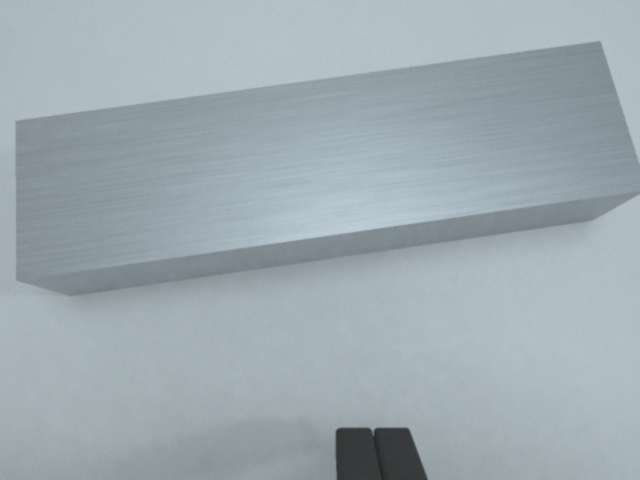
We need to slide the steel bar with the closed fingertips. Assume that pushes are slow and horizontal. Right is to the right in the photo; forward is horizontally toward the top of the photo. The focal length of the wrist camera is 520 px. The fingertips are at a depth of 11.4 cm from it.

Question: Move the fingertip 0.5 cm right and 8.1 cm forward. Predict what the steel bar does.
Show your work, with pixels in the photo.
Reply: The push goes from (372, 443) to (385, 107).
In the photo, it goes mostly up.
The center of mass is at (324, 174). Projected to the push's height, it's at (323, 168).
The push's line passes right of the center of mass.
Pushing up, right of the center of mass, turns it counterclockwise.
Answer: It slides, and turns counterclockwise by about 25° (seen from above).
